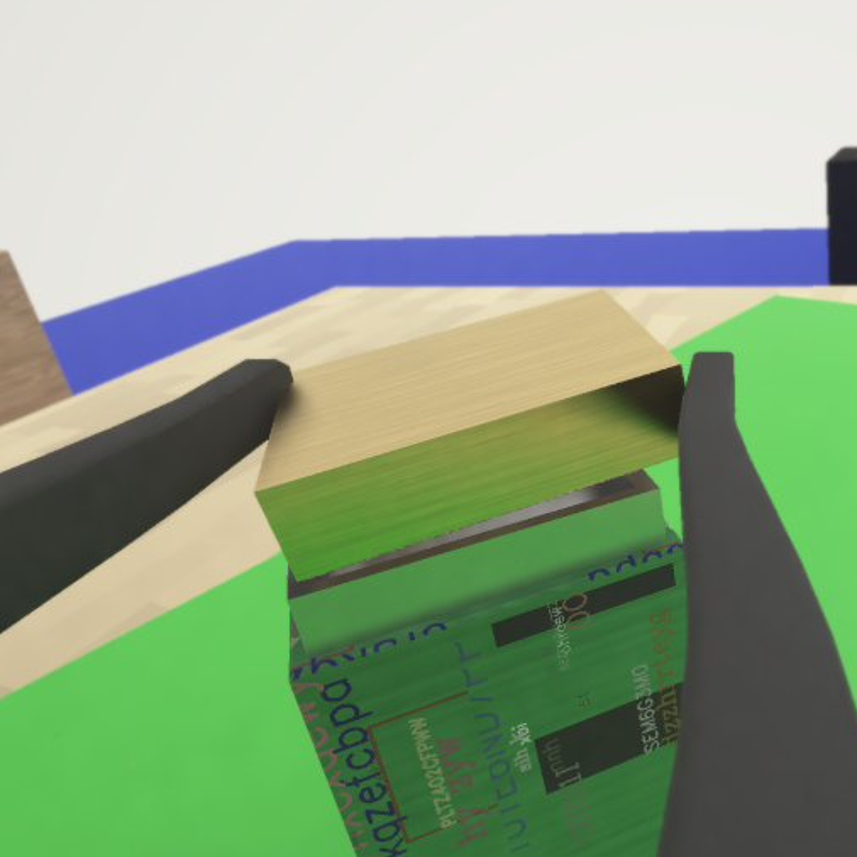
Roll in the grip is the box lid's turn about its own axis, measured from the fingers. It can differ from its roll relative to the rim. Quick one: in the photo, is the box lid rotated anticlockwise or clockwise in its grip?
It's rotated anticlockwise in its grip.
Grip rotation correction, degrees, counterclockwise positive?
-24°
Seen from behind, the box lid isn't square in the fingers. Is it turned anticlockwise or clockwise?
anticlockwise
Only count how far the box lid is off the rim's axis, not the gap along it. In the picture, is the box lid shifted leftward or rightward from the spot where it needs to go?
It's shifted rightward.
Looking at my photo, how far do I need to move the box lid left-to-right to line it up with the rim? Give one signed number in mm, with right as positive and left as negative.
-5.0 mm
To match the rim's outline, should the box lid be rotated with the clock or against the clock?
against
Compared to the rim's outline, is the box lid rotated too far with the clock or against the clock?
with
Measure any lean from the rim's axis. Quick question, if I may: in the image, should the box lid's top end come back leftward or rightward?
It should come back 5° rightward.
